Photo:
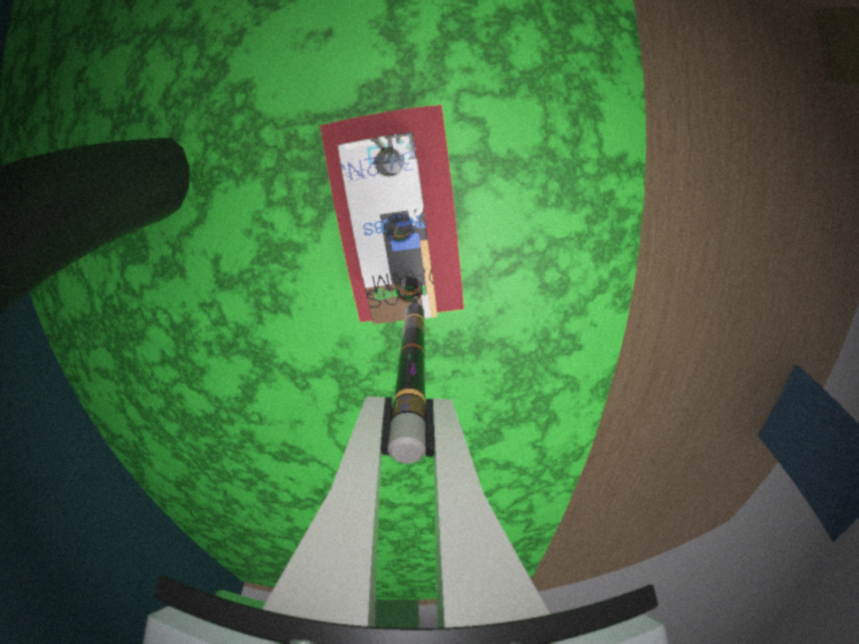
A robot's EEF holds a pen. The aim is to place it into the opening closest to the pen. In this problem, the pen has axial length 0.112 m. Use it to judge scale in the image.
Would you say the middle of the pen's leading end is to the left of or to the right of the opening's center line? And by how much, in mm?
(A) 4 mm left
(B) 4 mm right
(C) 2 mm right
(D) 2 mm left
B
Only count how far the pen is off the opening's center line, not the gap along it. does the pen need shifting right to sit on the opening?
no
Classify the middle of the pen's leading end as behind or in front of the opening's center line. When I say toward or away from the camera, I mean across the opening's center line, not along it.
behind
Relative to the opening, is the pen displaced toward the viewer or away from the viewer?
Away from the viewer
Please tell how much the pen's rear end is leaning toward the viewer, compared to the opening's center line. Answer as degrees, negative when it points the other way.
4
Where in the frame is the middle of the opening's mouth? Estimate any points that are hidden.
(408, 290)
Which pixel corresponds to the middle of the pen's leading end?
(416, 296)
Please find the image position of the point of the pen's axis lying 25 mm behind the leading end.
(414, 314)
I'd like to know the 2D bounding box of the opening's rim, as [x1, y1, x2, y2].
[395, 278, 421, 302]
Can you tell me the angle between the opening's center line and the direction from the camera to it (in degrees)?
22
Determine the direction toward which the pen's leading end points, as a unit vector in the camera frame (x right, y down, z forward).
[-0.02, -0.40, 0.92]
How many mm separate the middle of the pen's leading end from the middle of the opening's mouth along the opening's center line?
1 mm
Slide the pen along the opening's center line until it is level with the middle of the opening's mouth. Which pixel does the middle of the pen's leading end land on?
(416, 296)
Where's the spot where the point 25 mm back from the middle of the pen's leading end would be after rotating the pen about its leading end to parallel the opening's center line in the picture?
(415, 318)
